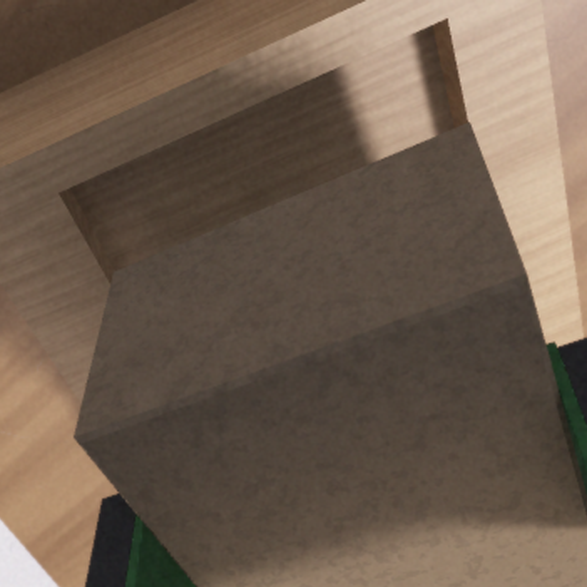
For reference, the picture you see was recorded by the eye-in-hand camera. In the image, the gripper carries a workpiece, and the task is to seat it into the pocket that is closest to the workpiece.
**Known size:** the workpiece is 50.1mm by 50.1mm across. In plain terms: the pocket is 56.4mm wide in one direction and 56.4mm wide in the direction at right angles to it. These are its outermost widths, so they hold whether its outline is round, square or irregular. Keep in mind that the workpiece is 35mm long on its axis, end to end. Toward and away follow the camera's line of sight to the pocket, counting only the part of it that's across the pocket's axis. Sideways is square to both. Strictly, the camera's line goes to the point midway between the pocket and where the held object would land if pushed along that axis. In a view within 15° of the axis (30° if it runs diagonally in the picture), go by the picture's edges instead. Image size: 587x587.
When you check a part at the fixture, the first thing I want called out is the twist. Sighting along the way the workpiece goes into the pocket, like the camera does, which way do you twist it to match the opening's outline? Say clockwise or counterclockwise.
clockwise
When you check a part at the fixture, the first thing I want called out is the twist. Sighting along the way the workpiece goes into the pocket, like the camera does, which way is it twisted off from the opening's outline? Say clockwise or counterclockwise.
counterclockwise
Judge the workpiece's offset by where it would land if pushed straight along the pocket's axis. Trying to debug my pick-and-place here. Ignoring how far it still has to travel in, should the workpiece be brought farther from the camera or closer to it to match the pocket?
Closer
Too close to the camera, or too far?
Too far.
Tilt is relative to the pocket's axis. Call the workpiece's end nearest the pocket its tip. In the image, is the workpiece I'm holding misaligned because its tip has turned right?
Yes
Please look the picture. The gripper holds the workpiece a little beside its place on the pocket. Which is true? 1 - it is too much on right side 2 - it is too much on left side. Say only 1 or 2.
1
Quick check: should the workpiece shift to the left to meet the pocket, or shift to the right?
It should shift to the left.
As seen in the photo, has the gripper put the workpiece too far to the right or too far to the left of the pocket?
It has put it too far to the right.
